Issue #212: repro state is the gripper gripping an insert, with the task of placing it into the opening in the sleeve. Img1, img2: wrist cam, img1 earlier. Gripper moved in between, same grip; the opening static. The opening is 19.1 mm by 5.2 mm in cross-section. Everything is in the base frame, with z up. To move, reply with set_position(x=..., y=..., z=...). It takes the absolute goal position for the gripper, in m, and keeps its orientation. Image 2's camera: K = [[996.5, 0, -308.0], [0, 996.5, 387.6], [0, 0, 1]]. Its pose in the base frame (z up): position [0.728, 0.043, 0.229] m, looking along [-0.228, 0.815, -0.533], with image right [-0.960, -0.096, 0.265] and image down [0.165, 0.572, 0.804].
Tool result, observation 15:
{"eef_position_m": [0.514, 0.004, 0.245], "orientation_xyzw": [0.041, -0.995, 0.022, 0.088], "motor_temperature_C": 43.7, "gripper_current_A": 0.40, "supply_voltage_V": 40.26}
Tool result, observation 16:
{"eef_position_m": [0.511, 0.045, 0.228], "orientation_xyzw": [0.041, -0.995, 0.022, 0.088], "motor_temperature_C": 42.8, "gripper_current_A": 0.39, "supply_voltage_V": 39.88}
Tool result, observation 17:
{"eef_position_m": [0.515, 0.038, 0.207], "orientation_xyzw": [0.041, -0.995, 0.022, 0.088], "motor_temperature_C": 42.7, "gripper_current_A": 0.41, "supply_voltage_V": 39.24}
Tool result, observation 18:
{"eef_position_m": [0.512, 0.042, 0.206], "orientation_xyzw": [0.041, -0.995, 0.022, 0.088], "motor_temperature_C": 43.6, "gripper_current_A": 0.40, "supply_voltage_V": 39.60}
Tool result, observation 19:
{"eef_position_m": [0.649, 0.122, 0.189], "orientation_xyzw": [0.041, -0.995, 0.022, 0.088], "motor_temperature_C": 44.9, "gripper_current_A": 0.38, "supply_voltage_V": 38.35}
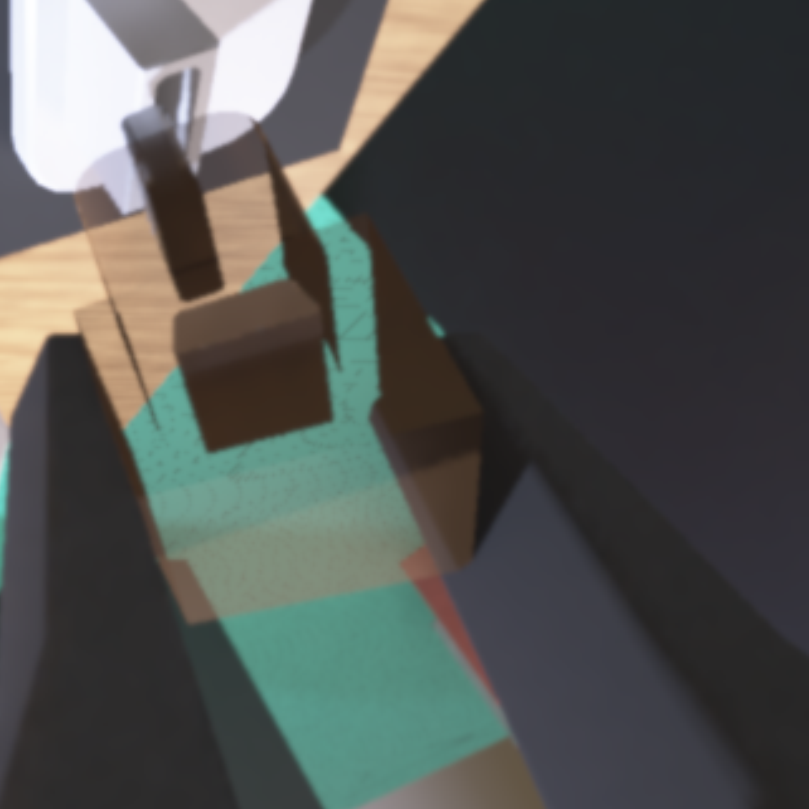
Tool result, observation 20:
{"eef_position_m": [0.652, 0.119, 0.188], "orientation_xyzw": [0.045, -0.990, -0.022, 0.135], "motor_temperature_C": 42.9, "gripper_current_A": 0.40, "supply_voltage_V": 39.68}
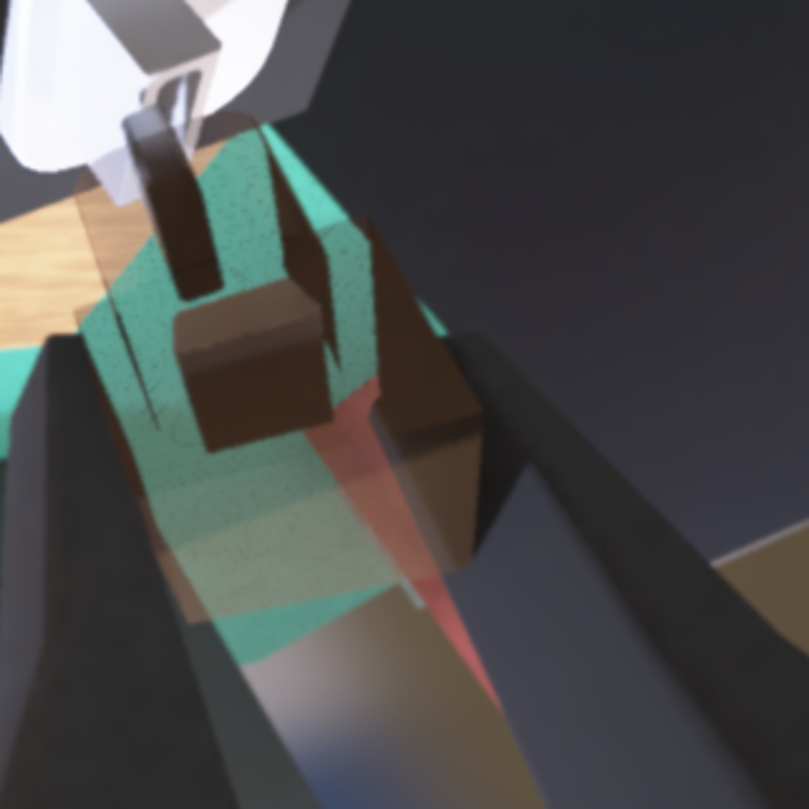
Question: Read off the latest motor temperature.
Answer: 42.9 C
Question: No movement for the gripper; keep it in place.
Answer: set_position(x=0.652, y=0.119, z=0.188)
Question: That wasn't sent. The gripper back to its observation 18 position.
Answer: set_position(x=0.512, y=0.042, z=0.206)
